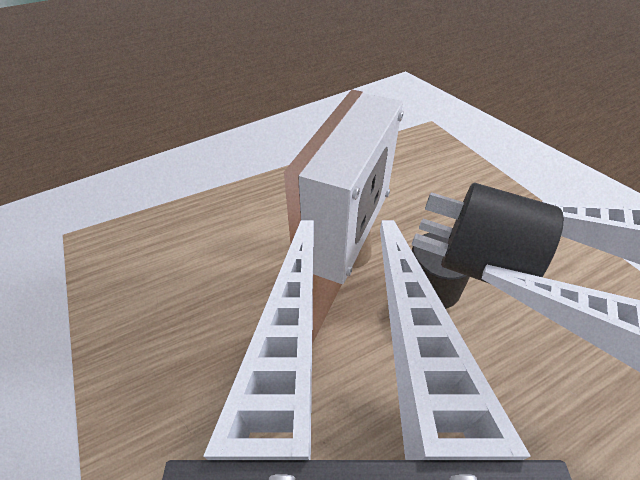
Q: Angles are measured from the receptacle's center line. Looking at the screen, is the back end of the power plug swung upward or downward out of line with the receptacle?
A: downward
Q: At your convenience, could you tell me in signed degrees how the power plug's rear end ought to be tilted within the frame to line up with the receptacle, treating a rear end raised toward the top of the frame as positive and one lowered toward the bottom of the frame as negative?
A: +2.2°
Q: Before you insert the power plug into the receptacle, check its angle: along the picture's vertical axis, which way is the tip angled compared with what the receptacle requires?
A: Up
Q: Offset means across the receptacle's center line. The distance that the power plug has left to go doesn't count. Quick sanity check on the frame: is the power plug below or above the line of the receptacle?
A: Below
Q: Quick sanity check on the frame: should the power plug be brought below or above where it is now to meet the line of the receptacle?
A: Above
